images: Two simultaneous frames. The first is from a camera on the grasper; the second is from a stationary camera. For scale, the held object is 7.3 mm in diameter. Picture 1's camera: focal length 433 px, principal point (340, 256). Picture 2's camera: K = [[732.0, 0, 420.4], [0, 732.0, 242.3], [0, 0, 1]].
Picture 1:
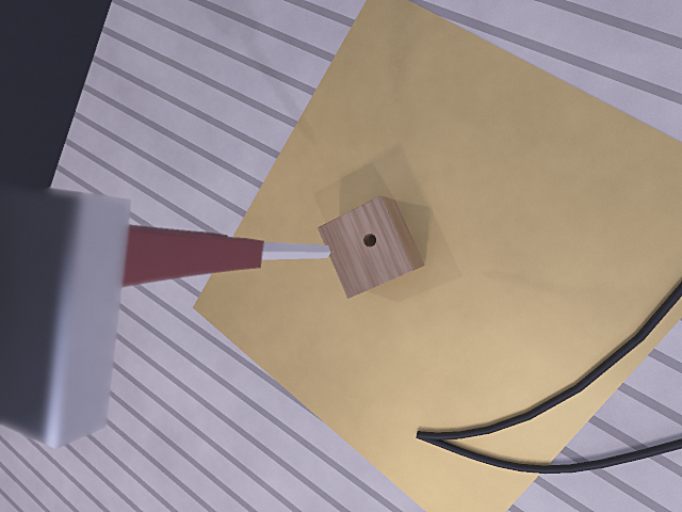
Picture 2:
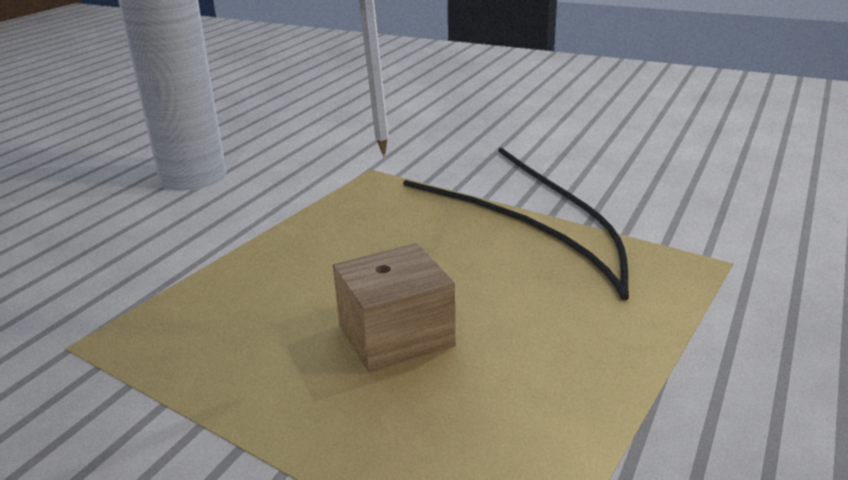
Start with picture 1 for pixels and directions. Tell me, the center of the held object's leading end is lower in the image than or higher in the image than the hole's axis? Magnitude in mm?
lower, 4.7 mm
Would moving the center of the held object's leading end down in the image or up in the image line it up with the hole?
up
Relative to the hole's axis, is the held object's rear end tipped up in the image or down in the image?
up
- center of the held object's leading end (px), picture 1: (332, 251)
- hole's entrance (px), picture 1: (369, 240)
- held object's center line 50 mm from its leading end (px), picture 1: (288, 250)
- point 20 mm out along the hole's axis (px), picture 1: (361, 240)
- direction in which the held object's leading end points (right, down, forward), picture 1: [0.35, 0.00, 0.94]
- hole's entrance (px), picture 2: (383, 269)
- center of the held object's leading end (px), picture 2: (384, 158)
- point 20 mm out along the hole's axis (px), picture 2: (380, 238)
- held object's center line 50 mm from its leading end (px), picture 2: (373, 64)
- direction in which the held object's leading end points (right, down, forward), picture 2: [0.08, 0.86, 0.51]
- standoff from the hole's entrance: 67.8 mm
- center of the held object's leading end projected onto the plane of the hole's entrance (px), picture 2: (391, 269)
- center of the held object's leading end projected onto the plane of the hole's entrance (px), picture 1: (369, 247)
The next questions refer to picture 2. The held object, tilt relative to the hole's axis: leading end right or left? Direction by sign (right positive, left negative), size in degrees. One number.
3
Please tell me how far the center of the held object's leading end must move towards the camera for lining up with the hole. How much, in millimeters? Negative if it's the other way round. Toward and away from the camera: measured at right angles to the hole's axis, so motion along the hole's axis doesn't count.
-0.8
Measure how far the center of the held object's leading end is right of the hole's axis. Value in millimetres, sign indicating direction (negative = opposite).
4.7
